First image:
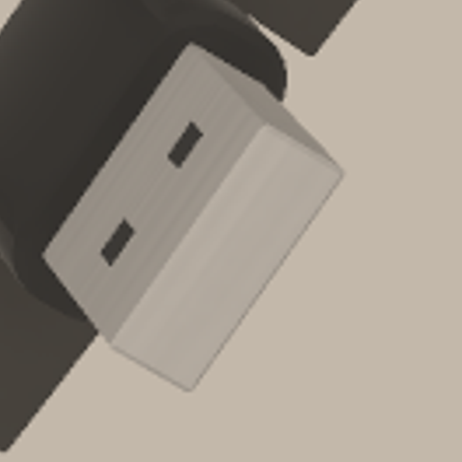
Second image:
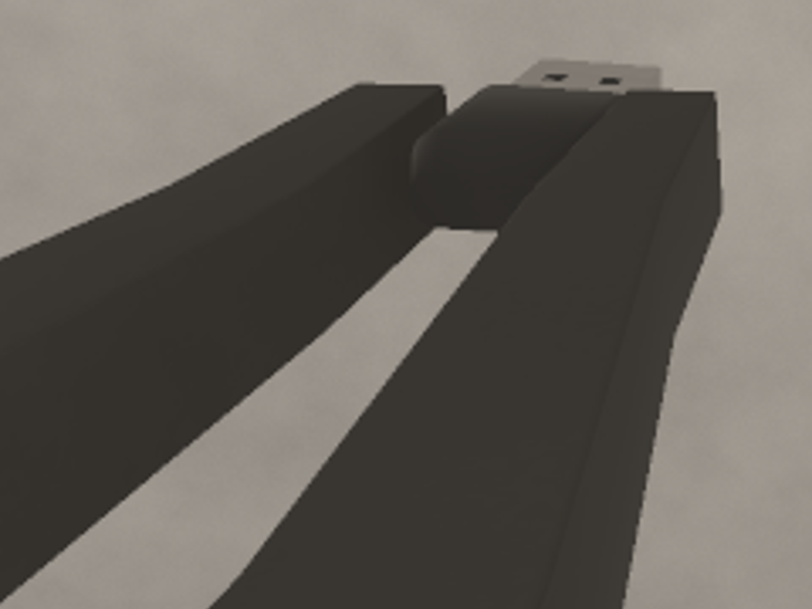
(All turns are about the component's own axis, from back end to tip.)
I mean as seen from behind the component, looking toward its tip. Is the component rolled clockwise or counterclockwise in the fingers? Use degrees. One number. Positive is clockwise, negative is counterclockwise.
3
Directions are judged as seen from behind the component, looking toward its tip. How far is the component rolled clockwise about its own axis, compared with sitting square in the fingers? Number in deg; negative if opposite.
3
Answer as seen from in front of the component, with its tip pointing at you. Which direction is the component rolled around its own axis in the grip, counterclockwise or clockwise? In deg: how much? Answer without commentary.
3° counterclockwise
